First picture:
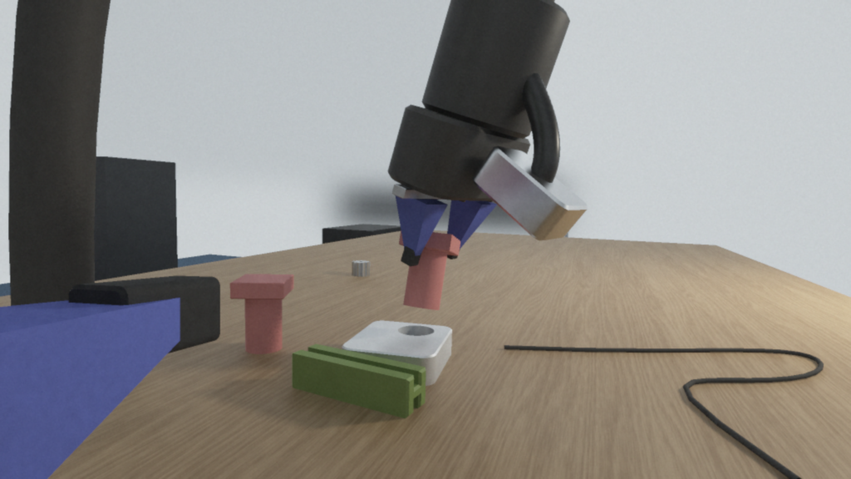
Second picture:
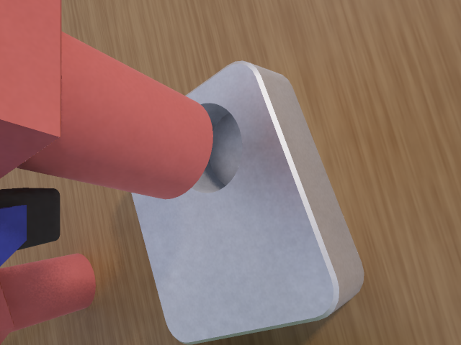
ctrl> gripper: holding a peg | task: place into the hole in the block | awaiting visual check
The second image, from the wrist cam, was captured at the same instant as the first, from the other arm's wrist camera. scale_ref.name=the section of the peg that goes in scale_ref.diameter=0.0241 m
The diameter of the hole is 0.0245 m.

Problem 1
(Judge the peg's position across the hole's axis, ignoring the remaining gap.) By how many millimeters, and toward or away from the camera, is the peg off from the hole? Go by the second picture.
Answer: 4.2 mm toward the camera.
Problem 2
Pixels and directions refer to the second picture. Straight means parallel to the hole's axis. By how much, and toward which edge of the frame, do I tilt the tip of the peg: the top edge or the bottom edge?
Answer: 13° toward the top edge
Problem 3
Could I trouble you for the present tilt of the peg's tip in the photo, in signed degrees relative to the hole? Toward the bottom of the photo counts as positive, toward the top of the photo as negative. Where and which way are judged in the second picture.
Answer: +13°
